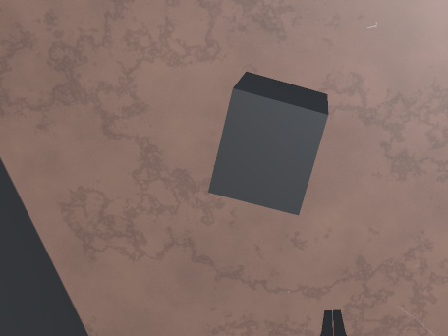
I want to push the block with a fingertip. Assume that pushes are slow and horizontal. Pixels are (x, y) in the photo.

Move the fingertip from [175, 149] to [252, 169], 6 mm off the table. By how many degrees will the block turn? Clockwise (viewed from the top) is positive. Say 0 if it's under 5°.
-33

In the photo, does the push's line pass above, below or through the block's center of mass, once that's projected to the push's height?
Below it

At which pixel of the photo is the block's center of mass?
[271, 140]

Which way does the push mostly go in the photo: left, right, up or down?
right
